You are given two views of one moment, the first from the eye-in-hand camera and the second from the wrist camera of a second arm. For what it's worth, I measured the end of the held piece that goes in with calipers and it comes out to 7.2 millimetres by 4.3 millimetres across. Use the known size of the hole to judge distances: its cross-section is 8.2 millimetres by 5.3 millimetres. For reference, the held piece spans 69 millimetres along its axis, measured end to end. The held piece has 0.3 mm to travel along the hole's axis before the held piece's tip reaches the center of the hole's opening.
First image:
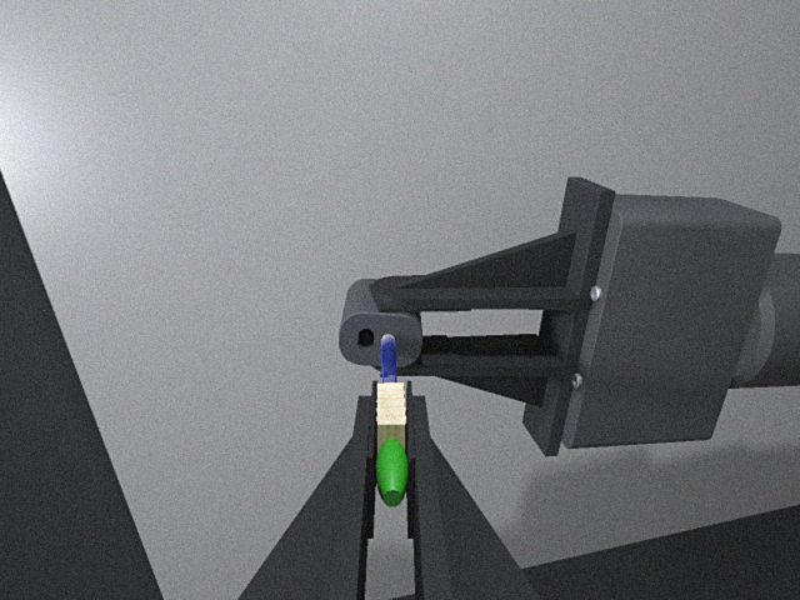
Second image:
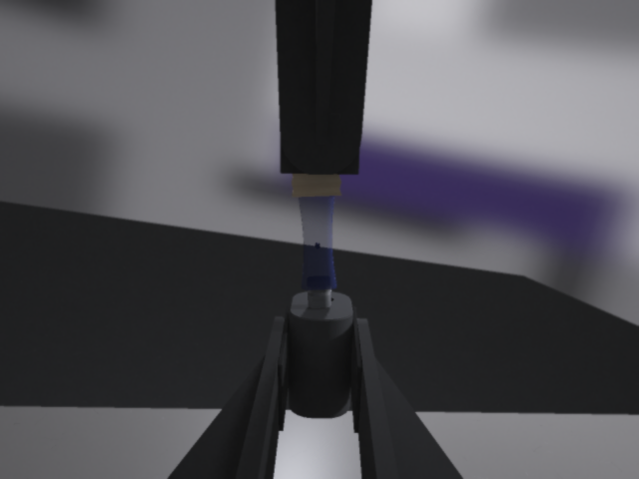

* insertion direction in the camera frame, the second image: [-0.02, 0.98, 0.19]
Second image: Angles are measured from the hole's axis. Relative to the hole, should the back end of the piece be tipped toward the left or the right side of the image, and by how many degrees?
Toward the right side, 2.7 degrees
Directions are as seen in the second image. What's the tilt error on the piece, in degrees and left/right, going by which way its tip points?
2.7° right
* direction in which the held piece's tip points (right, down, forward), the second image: [0.03, 0.98, 0.22]
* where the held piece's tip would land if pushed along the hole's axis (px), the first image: [388, 342]
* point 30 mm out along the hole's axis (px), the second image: [323, 208]
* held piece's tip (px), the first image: [388, 343]
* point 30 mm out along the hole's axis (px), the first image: [361, 387]
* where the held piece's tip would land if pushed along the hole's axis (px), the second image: [319, 306]
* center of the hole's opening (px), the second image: [321, 299]
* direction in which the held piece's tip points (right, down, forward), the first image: [-0.03, -0.42, 0.91]
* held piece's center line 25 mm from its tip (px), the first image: [389, 385]
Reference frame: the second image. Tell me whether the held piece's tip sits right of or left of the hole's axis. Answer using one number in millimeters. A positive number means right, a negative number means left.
-1
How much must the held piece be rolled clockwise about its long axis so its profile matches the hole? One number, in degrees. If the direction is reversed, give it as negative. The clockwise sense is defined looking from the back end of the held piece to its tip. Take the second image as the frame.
3.8
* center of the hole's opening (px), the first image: [365, 339]
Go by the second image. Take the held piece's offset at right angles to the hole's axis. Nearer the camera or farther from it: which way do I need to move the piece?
Farther from it.
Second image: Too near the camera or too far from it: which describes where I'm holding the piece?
Too near the camera.
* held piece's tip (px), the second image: [319, 305]
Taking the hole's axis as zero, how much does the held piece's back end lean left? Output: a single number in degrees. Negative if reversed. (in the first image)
-1.5
